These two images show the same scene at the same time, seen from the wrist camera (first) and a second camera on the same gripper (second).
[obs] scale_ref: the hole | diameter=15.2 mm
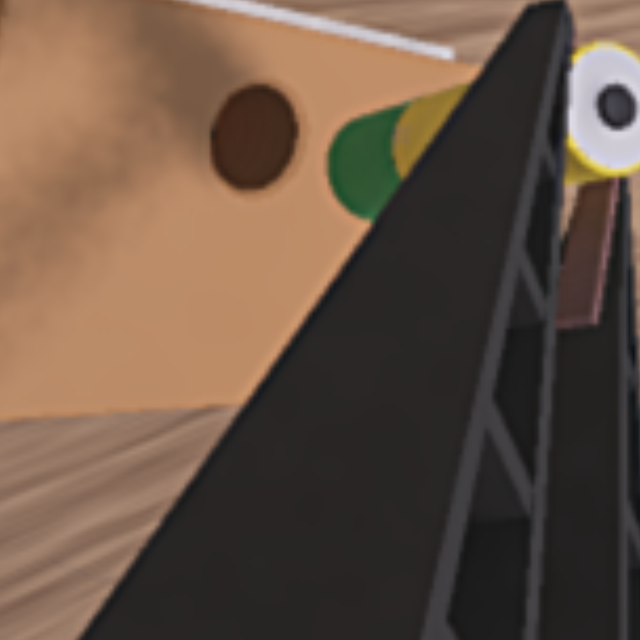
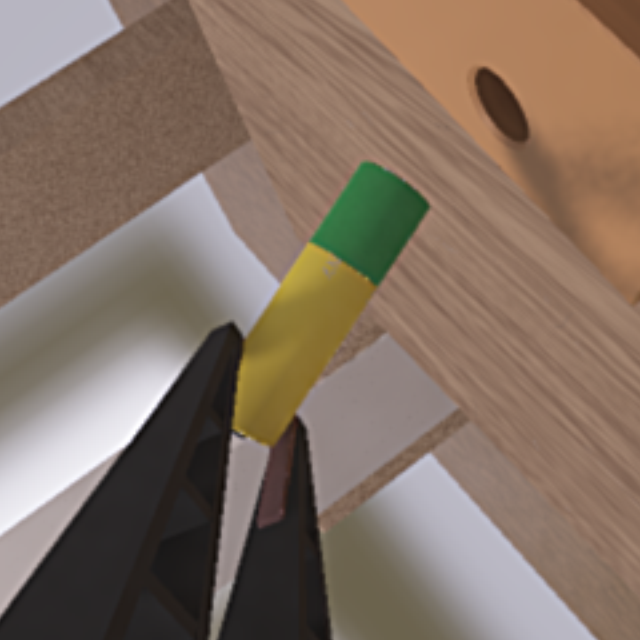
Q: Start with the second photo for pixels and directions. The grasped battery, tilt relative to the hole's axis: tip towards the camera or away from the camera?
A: Towards

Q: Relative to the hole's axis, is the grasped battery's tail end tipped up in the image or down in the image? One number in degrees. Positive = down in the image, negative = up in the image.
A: +21

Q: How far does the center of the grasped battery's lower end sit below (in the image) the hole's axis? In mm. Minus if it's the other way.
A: +0.6
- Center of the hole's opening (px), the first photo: [260, 138]
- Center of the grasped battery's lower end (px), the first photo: [375, 168]
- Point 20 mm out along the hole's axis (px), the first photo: [363, 157]
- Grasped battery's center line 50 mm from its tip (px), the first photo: [613, 107]
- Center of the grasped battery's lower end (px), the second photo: [397, 183]
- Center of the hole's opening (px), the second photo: [497, 108]
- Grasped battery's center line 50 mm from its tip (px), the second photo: [237, 425]
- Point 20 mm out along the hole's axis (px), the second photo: [409, 170]
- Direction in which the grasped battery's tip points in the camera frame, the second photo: [0.55, -0.84, 0.01]
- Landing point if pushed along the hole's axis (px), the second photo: [502, 109]
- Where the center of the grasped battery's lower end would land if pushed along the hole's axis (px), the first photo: [252, 145]

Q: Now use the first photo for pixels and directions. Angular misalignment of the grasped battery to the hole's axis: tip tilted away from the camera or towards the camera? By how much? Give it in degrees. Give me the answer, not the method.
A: Away, 18°

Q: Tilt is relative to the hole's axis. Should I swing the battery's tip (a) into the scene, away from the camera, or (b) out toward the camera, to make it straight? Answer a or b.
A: b

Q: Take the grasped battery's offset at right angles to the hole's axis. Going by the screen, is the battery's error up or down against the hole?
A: The error is down on the screen.

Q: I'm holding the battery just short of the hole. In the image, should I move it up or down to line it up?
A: up
